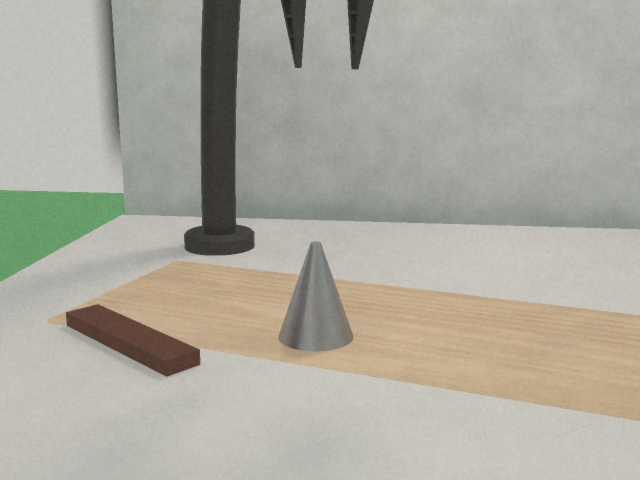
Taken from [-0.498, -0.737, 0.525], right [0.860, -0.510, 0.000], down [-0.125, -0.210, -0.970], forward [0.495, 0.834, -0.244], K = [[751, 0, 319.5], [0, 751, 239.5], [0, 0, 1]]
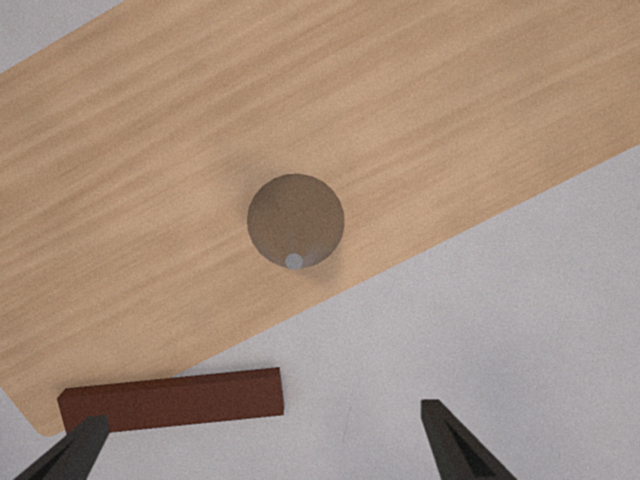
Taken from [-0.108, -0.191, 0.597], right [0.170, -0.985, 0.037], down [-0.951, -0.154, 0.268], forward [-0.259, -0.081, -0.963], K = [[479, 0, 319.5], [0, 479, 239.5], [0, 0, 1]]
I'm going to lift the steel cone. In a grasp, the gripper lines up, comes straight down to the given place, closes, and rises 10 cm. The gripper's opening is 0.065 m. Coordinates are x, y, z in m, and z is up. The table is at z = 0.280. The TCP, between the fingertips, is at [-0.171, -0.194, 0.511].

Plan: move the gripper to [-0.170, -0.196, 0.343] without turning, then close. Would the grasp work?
No.
